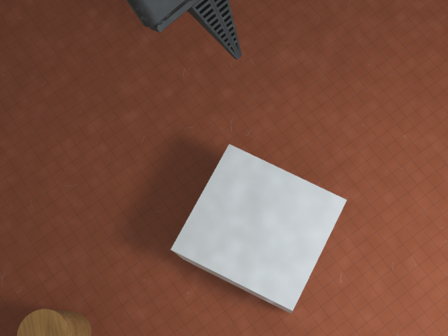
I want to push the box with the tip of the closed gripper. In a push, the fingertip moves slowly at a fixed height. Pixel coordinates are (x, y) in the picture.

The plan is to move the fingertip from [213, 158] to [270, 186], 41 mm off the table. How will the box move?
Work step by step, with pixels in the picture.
In the picture, it goes mostly right.
The center of mass is at [260, 231].
The push's line passes above the center of mass.
Pushing right, above the center of mass, turns it clockwise.
Answer: It slides, and turns clockwise by about 25° (seen from above).
